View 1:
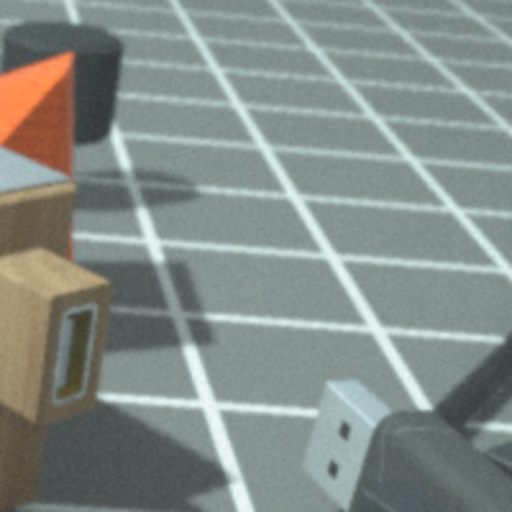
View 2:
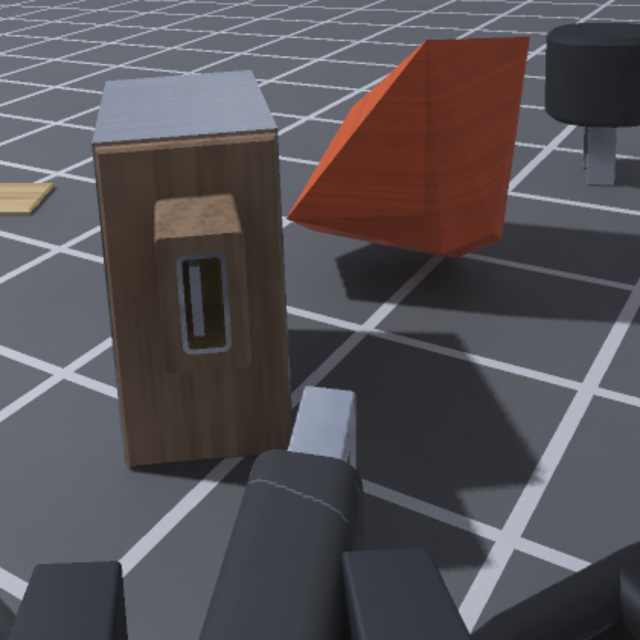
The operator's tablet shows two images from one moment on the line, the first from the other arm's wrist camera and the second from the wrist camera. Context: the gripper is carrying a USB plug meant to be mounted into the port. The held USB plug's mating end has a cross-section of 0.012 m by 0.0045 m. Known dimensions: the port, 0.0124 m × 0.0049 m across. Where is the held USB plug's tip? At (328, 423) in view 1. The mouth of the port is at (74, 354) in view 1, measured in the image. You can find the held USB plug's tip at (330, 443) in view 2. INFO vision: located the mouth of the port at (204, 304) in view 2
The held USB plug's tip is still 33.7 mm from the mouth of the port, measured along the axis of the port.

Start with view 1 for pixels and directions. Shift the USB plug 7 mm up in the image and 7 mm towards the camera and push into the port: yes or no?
No. That move goes the wrong way. Swing the USB plug's tail end 12° up in the image and 14° away from the camera, pivoting on its tip. Shift the USB plug 7 mm down in the image and 7 mm towards the camera. Then guide it straight in.
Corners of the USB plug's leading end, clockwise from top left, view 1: (325, 381), (357, 379), (331, 465), (300, 467)
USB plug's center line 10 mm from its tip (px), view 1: (375, 468)
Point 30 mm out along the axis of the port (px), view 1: (247, 450)
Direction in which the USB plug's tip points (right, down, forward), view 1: [-0.35, -0.49, 0.80]
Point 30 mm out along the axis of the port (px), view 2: (220, 453)
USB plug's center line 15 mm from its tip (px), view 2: (303, 576)
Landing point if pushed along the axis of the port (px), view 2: (281, 278)
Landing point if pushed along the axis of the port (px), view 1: (130, 321)
